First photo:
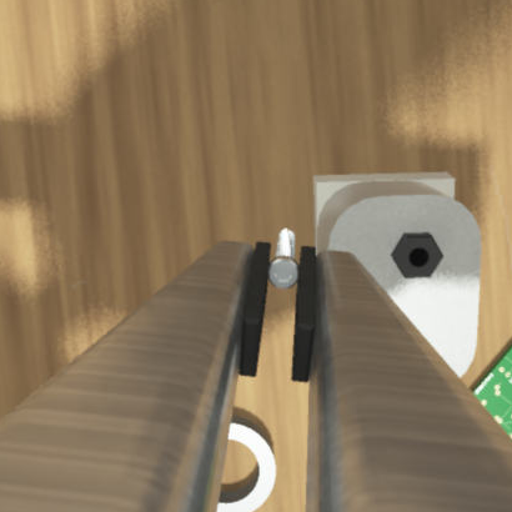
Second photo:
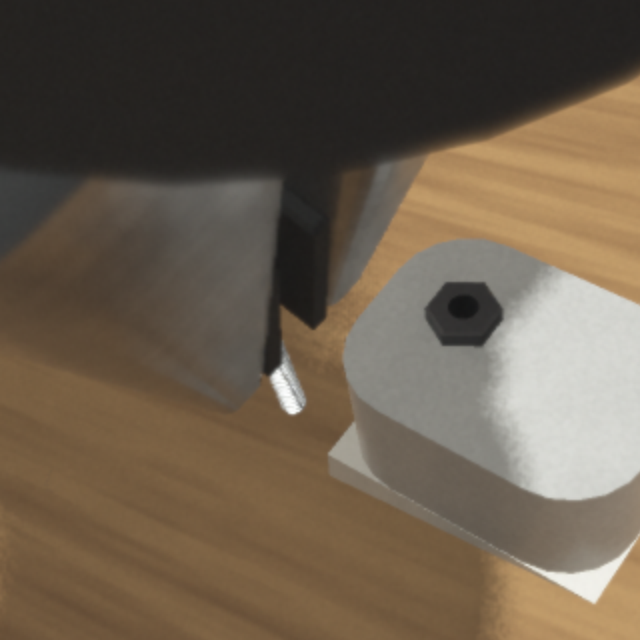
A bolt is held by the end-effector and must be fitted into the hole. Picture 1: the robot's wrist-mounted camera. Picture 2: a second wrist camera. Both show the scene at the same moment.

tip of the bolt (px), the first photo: (286, 237)
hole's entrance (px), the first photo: (418, 257)
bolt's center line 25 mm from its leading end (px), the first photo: (283, 273)
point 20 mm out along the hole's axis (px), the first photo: (449, 287)
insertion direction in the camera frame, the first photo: [-0.01, -0.23, 0.97]
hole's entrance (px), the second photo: (463, 306)
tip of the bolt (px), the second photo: (294, 403)
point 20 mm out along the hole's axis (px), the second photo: (456, 198)
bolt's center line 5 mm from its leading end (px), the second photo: (285, 381)
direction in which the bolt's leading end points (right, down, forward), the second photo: [0.20, 0.47, 0.86]
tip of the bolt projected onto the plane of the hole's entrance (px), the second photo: (302, 433)
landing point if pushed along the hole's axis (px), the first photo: (284, 229)
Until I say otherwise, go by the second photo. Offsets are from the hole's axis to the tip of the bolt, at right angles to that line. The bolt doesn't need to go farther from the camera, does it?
Yes, it does.
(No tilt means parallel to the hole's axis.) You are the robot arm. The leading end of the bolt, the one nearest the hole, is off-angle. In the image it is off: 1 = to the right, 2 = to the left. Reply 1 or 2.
1
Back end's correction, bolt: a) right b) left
a
